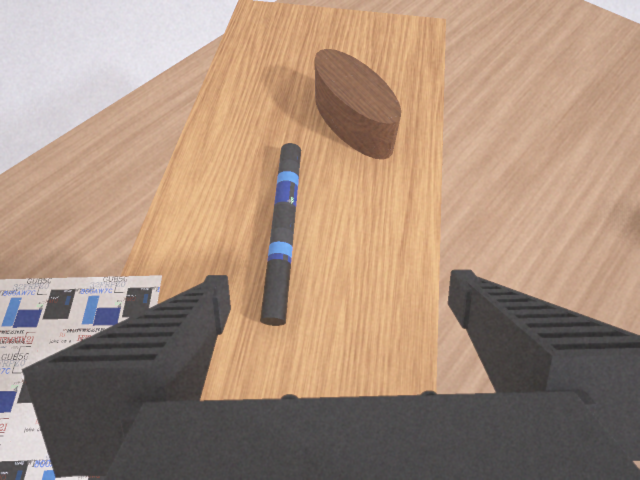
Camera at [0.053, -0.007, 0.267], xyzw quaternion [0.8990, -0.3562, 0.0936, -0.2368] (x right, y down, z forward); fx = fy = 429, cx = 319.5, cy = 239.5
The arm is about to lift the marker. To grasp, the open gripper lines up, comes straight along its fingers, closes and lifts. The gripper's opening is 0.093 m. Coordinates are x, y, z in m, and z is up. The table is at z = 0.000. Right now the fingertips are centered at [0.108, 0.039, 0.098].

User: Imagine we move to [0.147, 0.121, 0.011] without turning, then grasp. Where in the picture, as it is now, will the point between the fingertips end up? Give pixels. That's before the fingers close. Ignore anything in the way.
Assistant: [292, 224]

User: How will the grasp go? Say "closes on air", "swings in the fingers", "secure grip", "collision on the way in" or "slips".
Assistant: secure grip

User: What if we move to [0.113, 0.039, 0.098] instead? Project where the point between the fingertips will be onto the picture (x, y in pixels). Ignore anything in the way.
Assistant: [347, 282]

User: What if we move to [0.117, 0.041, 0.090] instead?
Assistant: [349, 281]

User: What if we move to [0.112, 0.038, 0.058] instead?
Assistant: [343, 316]

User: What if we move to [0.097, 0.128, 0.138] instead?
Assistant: [172, 121]
